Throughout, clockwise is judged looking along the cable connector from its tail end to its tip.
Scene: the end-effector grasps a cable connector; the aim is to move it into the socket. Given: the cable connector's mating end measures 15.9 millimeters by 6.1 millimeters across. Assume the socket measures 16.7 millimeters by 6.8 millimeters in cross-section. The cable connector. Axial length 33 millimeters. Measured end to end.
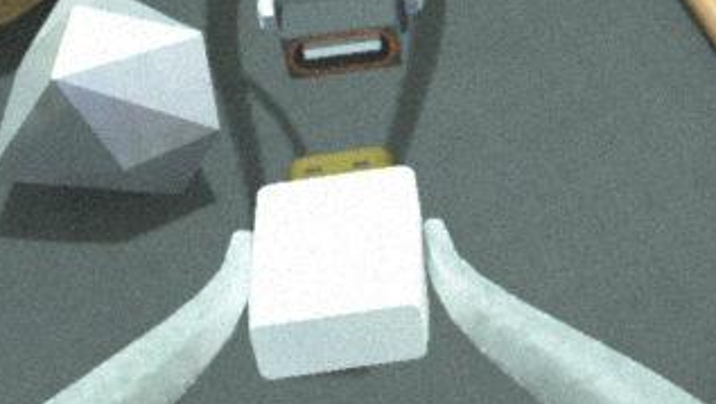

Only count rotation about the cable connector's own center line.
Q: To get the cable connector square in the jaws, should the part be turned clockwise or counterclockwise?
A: clockwise
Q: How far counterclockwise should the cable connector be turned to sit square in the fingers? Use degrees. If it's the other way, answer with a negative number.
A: -8
